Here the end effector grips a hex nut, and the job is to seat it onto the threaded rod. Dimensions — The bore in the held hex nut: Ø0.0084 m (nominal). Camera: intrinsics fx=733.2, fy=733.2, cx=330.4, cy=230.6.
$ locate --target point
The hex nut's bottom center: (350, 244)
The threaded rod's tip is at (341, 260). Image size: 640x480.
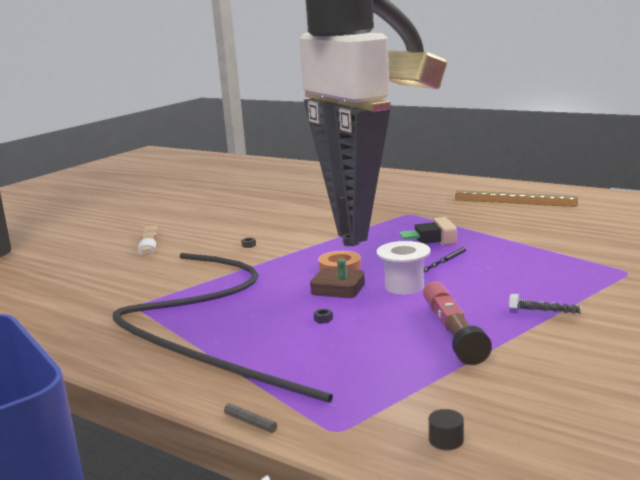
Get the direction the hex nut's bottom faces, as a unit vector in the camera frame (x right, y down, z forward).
[0.03, 0.95, 0.31]
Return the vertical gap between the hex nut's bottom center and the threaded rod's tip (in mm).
11.5 mm
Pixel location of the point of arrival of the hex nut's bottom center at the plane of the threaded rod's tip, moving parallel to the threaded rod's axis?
(351, 257)
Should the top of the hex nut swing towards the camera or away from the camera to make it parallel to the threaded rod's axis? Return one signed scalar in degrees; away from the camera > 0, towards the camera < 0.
-1
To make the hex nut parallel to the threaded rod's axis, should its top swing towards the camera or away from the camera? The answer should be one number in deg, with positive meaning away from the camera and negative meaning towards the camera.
-1
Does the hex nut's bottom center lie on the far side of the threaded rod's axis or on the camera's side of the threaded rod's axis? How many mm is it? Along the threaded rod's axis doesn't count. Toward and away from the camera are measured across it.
Can't tell exactly from this view: probably between 0.0 mm and 10.0 mm to the far side. I'd look again from closer, or from another side.
